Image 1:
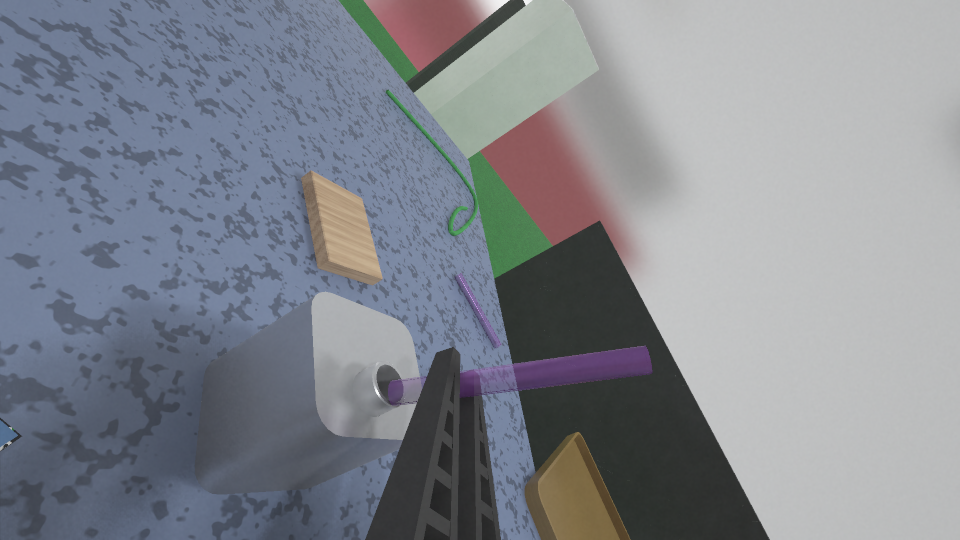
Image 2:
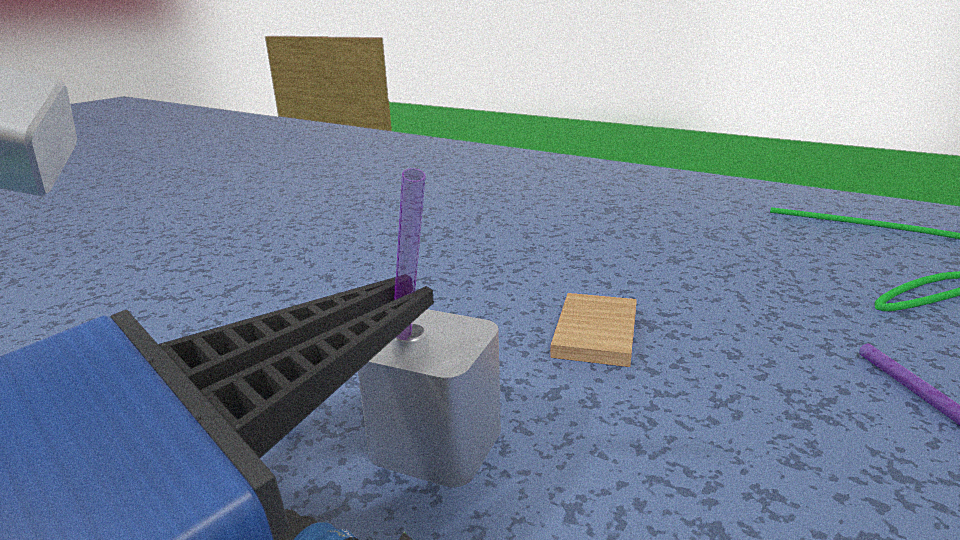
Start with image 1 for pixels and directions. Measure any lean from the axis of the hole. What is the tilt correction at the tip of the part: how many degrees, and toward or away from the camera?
10° away from the camera

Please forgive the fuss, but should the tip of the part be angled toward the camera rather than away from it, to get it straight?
No

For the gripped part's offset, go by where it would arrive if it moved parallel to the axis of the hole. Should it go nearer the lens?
No

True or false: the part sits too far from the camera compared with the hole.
False

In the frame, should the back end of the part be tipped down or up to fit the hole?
up

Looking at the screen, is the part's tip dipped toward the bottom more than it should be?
No

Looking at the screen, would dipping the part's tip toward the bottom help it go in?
Yes

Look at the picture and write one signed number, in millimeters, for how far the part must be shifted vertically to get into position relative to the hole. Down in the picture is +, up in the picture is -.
-3 mm
